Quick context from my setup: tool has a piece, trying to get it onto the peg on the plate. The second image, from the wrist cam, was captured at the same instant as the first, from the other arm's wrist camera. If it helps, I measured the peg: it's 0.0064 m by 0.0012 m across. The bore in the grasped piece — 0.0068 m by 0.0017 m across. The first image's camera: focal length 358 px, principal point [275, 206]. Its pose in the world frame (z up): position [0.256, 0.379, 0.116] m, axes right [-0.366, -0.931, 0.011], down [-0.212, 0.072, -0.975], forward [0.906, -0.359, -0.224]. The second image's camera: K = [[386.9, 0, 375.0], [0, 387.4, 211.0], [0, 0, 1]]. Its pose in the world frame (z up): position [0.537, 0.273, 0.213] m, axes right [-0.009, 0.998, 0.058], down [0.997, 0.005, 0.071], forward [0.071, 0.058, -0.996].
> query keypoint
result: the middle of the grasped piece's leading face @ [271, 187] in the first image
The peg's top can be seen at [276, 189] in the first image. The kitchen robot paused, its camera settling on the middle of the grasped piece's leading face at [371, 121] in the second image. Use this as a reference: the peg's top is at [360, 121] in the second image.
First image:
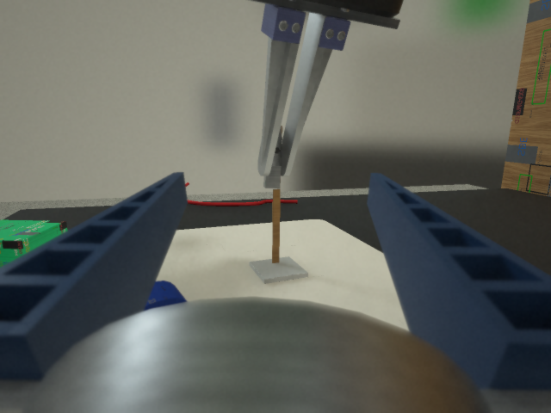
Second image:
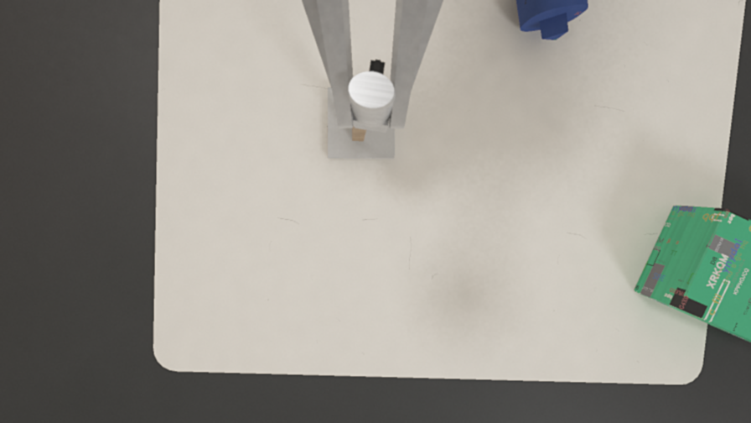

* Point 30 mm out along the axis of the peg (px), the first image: [277, 150]
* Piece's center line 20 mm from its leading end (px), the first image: [273, 162]
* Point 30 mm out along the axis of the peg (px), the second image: [361, 105]
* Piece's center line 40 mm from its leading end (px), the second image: [371, 96]
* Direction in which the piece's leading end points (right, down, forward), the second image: [-0.01, -0.07, 1.00]
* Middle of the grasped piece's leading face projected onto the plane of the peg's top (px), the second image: [371, 121]
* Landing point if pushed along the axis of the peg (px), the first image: [271, 189]
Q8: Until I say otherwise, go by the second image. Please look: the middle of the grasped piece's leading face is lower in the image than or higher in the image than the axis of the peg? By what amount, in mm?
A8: 0.0 mm
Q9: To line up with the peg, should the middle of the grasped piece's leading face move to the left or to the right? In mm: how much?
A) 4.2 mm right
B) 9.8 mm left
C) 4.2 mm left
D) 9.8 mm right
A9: C
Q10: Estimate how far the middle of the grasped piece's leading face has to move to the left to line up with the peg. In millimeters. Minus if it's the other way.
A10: 4.2
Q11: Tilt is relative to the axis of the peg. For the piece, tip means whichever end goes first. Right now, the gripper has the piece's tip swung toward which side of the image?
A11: Right
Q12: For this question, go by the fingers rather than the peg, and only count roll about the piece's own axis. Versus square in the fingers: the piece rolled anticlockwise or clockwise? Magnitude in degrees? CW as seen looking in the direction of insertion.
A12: Clockwise, 8 degrees
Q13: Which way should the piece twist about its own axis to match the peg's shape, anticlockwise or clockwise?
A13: Anticlockwise
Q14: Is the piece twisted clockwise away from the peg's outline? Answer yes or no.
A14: Yes
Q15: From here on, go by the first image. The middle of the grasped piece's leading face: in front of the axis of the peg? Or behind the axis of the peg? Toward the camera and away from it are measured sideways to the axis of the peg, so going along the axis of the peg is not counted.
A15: In front
